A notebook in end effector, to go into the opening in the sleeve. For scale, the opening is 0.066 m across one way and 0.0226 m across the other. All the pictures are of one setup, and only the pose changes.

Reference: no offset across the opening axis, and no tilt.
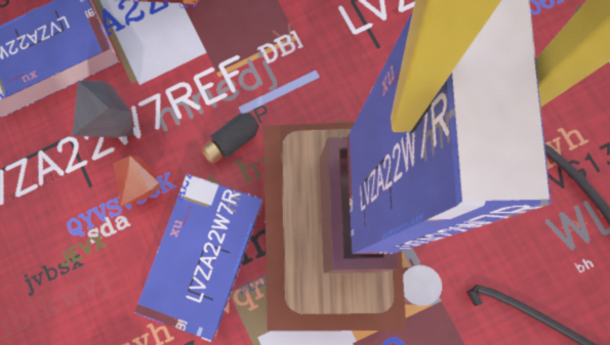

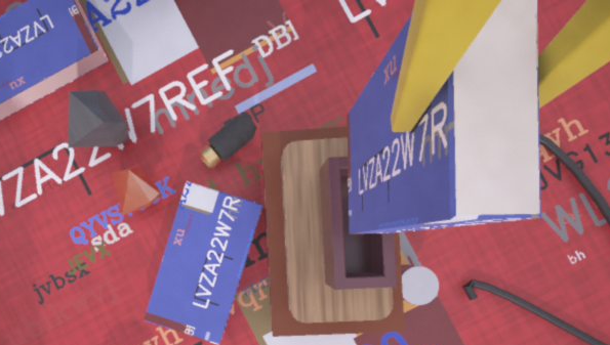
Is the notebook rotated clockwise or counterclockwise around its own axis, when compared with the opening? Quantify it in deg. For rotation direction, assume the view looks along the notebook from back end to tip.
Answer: Clockwise, 2 deg
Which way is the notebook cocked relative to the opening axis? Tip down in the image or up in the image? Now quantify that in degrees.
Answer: 0 deg
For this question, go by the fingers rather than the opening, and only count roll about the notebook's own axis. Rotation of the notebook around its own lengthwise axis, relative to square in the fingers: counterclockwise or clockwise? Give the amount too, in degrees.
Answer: 0 deg
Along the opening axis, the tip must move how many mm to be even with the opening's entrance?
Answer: Unclear from nearly end-on: roughly 0 to 25 mm. A look from the side would help.
